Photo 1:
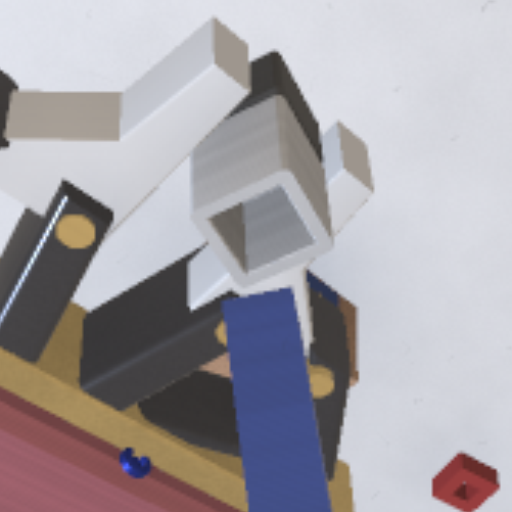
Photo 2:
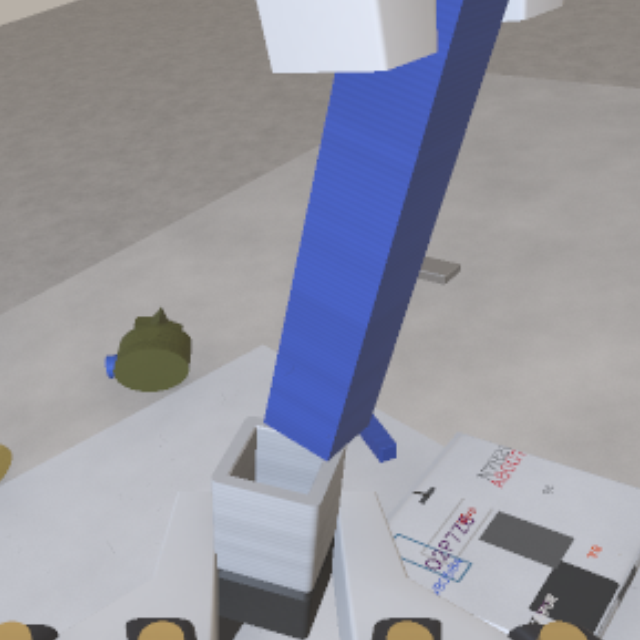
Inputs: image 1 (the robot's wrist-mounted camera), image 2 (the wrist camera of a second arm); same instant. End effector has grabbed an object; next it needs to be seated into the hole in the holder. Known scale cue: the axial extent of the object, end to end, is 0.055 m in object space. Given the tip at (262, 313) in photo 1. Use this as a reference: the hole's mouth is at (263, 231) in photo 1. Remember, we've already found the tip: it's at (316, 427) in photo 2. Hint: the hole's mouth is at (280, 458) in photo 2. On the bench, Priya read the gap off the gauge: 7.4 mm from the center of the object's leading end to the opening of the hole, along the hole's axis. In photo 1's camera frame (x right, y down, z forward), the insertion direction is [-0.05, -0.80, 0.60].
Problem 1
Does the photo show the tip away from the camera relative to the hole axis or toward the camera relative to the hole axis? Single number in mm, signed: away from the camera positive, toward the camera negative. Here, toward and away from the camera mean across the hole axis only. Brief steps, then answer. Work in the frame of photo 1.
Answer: Photo 1: tip at (262, 313), hole at (263, 231)
Photo 2: tip at (316, 427), hole at (280, 458)
Let g be the gap along the axis, d the offset away from photo 1's camera, and s the offset to the right in photo 1
s ≈ -0.7 mm
In photo 1 it looks 8.5 mm out along the axis: 0.62 g + 0.78 d = 8.5
In photo 2 it looks 3.2 mm out along the axis: 0.76 g - 0.43 d + 0.49 s = 3.2
Solving: g = 7.5 mm, d = 5.0 mm
Answer: 5.0

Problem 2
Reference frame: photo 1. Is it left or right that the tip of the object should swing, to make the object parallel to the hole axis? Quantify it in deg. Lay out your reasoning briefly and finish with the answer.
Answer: Tip at (262, 313)
20 mm back along its center line: (285, 469)
If it were straight, that would be at (270, 455)
The difference has a component of 13.9 px right
At about 10.25 px/mm, that's 13.9 / 10.25 = 1.4 mm
Its tail end leans asin(1.4 / 20) = 4° that way, so its tip points left
Answer: Right, 4°

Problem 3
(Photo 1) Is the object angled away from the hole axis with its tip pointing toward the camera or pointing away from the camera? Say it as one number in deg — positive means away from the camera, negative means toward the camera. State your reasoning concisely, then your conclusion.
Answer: Tip at (262, 313)
20 mm back along its center line: (285, 469)
If it were straight, that would be at (270, 455)
The difference has a component of 16.5 px away from the camera
At about 6.58 px/mm, that's 16.5 / 6.58 = 2.5 mm
Its tail end leans asin(2.5 / 20) = 7° that way, so its tip points toward the camera
Answer: -7

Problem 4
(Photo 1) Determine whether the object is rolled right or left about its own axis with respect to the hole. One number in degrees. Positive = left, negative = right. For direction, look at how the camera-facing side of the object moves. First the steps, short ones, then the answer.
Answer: Across its tip, its midline runs from (231, 319) to (292, 307)
Matched to the hole, that would run from (234, 325) to (289, 301)
So it's rolled about 18° right
Answer: -18
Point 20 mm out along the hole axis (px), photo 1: (272, 364)
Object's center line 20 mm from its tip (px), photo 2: (366, 238)
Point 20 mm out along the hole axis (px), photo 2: (288, 290)
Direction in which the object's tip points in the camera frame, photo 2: [-0.14, 0.69, 0.71]
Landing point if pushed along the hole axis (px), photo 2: (311, 483)
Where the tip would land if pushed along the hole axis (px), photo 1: (259, 268)

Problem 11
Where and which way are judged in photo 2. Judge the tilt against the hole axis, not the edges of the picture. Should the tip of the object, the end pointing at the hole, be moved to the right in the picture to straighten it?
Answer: Yes

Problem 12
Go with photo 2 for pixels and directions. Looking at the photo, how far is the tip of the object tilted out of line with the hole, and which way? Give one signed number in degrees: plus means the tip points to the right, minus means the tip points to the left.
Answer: -8°
